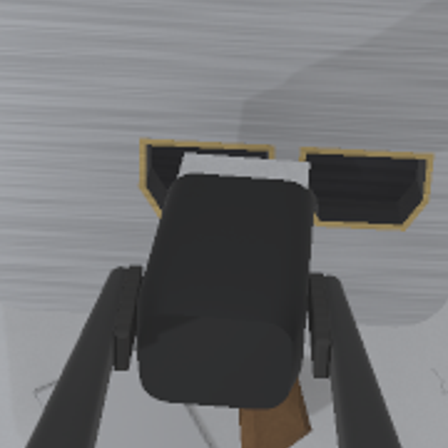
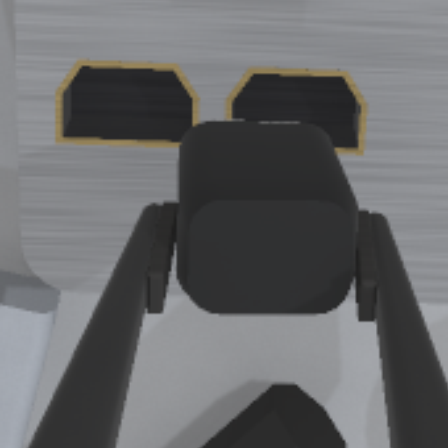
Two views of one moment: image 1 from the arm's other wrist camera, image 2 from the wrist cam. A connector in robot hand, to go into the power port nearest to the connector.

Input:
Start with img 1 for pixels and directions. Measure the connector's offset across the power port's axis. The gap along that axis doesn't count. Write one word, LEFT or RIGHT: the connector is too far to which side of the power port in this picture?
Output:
RIGHT
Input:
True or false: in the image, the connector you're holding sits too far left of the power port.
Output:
False
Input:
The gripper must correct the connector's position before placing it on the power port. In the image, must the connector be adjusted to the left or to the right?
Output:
To the left
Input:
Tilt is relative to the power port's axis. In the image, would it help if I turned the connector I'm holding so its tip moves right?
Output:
No
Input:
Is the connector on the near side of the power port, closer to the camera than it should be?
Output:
Yes
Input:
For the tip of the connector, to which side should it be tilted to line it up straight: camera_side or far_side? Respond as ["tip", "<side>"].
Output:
["tip", "far_side"]
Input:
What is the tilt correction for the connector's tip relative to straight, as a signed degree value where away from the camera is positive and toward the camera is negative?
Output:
+9°
